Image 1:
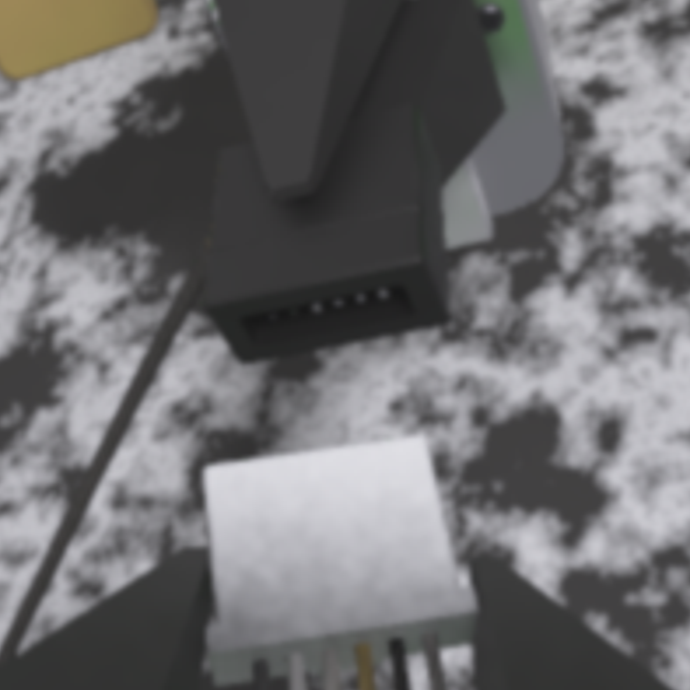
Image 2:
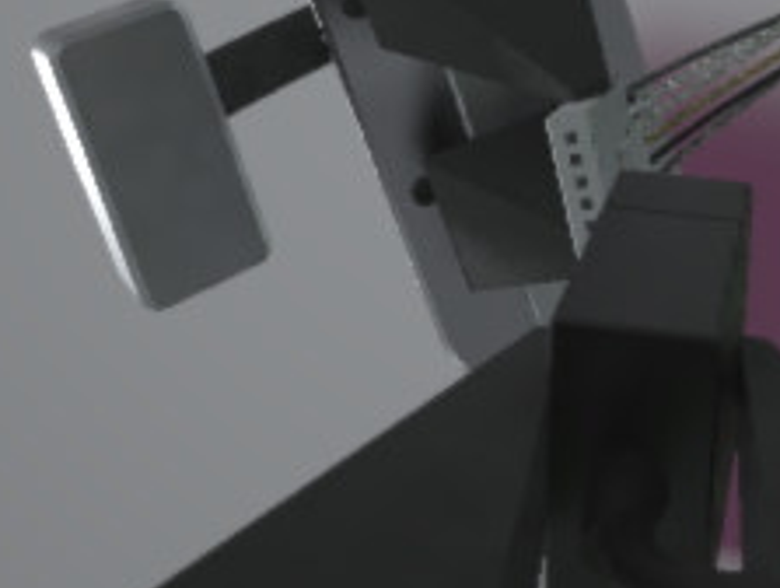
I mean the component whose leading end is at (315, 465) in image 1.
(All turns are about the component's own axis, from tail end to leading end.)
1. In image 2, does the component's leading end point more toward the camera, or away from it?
Toward
